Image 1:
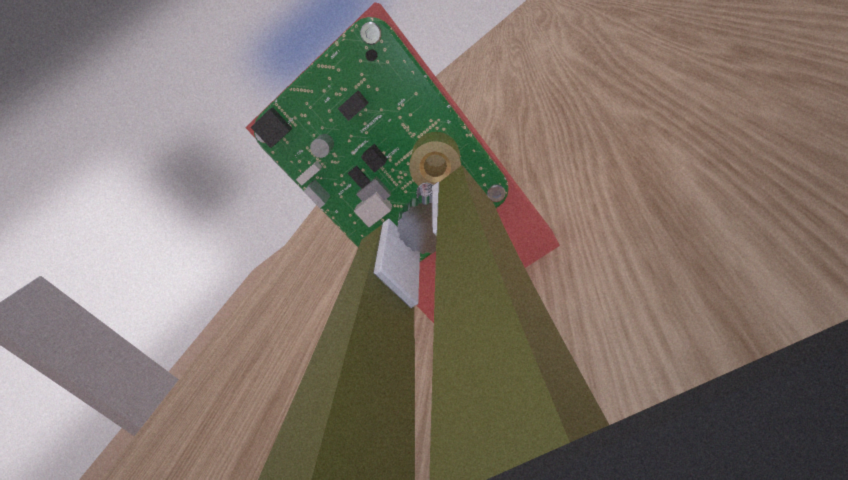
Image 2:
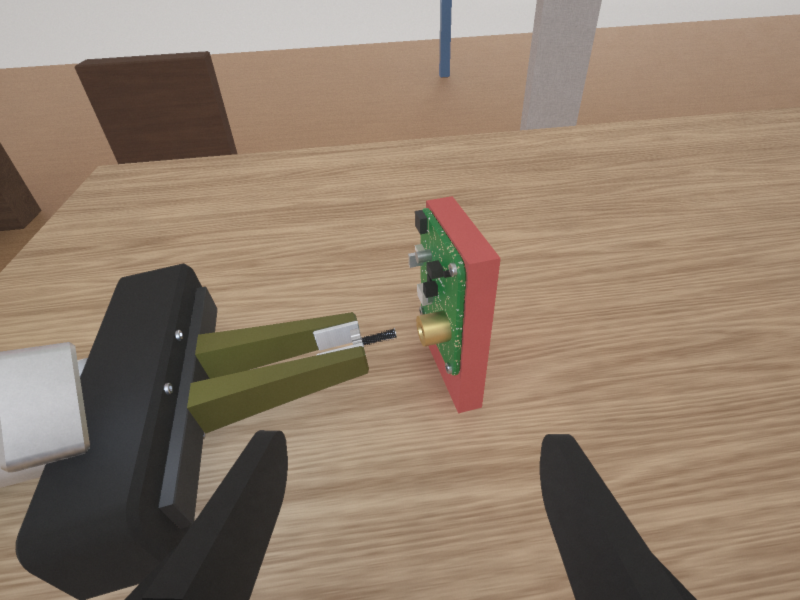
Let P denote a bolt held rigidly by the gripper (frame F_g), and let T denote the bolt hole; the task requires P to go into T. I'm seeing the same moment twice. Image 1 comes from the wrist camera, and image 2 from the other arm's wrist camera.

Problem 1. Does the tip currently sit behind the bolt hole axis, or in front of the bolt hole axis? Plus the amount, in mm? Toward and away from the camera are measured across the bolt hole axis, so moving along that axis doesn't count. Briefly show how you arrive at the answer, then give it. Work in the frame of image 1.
Image 1: tip at (427, 191), bolt hole at (435, 167)
Image 2: tip at (395, 333), bolt hole at (420, 331)
Let g be the gap along the axis, d the offset away from image 1's camera, and s the offset to the right in image 1
s ≈ -1.9 mm
In image 1 it looks 7.0 mm out along the axis: 0.29 g + 0.96 d + 0.02 s = 7.0
In image 2 it looks 12.6 mm out along the axis: 0.98 g + 0.21 d - 0.01 s = 12.6
Solving: g = 12.0 mm, d = 3.7 mm
So: Behind, 3.7 mm

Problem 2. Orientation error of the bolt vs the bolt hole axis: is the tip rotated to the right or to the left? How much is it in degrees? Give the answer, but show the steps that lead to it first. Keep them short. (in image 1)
Tip at (427, 191)
20 mm back along its center line: (426, 225)
If it were straight, that would be at (424, 218)
The difference has a component of 2.5 px to the right
At about 4.03 px/mm, that's 2.5 / 4.03 = 0.6 mm
Its back end leans asin(0.6 / 20) = 2° that way, so its tip points to the left
So: Left, 2°

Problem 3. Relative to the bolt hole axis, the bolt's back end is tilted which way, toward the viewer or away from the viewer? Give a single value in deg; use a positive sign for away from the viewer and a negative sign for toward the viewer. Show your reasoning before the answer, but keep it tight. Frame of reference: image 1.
If it were straight, the bolt would be seen about 20° from end-on
It's seen about 25° from end-on
Its back end leans 25 - 20 = 5° away from the viewer, so its tip points toward the viewer
So: 5
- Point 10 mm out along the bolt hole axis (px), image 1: (434, 177)
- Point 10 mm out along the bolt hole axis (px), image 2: (401, 335)
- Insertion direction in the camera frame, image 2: [0.96, -0.20, 0.18]
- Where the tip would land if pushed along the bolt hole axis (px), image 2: (418, 328)
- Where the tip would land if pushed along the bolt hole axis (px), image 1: (428, 178)

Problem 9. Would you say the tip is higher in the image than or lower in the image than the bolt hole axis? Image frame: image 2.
Higher

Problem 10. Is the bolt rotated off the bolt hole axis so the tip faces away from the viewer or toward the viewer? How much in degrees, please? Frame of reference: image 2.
Toward, 5°
